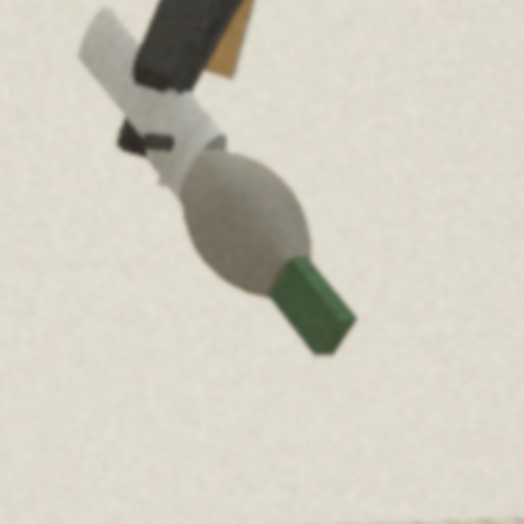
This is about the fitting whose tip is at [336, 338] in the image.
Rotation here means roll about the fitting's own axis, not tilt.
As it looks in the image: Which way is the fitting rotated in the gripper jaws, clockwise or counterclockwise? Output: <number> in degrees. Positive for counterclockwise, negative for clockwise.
-16

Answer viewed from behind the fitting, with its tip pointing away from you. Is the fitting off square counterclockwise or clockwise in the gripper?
Counterclockwise
